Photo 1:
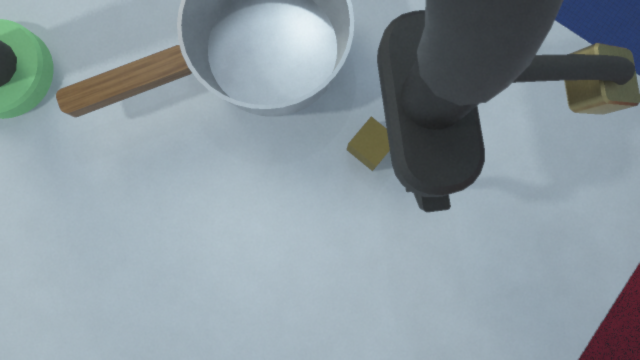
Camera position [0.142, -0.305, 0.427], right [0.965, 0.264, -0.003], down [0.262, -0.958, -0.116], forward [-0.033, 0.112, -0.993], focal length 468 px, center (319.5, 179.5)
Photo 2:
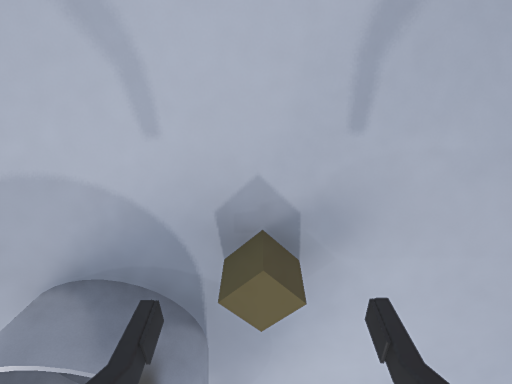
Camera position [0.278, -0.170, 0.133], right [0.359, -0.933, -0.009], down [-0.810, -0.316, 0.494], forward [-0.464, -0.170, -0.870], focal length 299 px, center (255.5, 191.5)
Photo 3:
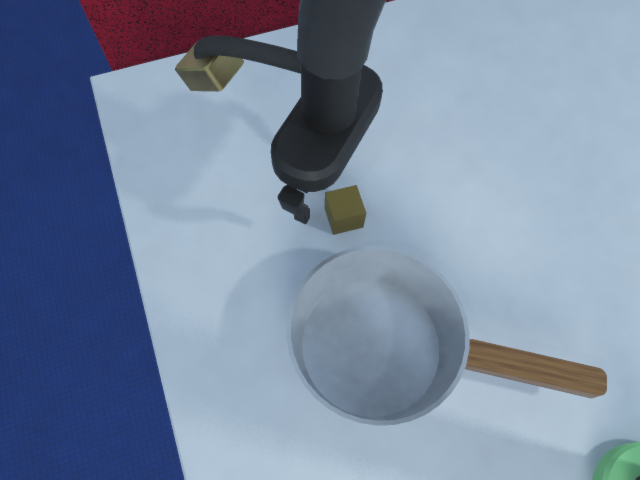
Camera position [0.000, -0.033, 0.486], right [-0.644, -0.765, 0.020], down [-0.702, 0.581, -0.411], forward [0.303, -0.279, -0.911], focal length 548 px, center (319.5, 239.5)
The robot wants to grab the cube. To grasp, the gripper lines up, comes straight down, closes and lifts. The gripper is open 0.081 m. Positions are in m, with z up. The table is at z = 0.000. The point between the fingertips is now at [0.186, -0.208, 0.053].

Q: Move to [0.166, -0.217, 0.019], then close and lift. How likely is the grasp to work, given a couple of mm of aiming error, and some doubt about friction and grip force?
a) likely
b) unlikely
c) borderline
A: a

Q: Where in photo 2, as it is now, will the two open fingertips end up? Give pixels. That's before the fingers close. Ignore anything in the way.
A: [188, 284] and [340, 282]

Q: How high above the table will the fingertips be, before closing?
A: 0.019 m

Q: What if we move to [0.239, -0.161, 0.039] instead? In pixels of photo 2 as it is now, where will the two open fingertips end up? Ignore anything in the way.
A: [70, 139] and [314, 134]

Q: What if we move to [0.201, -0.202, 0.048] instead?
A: [158, 272] and [369, 270]

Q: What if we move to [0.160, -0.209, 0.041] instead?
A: [160, 323] and [331, 321]
